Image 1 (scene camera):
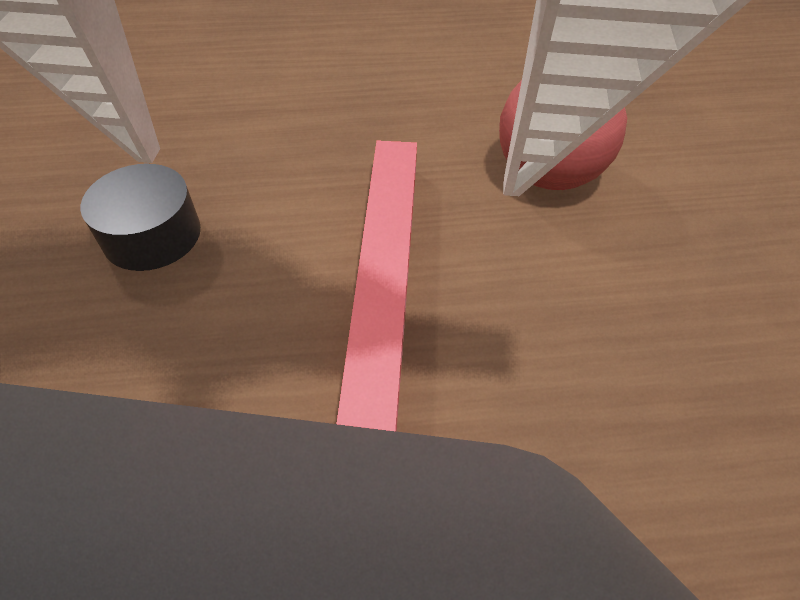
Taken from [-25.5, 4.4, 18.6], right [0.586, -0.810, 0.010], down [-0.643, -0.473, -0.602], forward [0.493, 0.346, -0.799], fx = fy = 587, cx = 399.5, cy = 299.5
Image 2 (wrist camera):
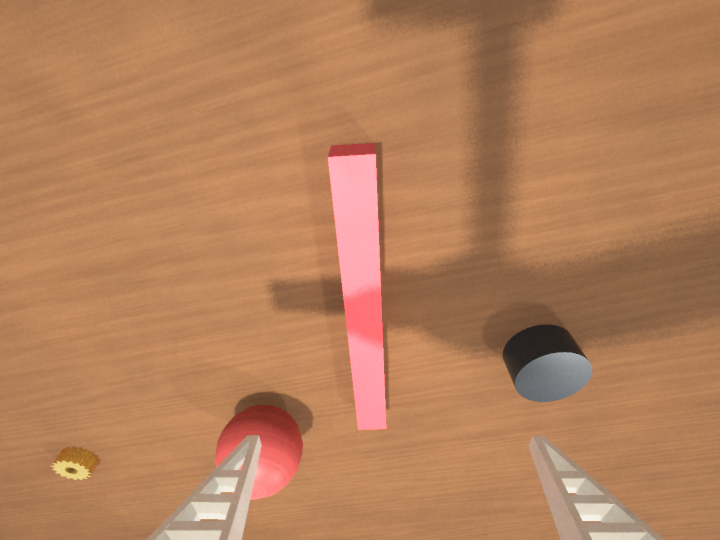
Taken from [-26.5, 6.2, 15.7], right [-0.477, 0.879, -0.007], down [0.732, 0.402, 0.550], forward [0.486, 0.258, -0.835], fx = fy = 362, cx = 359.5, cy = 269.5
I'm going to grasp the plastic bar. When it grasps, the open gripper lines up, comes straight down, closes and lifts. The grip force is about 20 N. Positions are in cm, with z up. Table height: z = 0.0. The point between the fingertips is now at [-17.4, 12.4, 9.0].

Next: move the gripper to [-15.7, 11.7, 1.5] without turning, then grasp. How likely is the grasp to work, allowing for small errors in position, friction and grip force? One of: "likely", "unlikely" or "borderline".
borderline

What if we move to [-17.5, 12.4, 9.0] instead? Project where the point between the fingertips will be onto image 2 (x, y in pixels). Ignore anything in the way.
[397, 438]

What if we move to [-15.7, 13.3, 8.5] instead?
[391, 459]
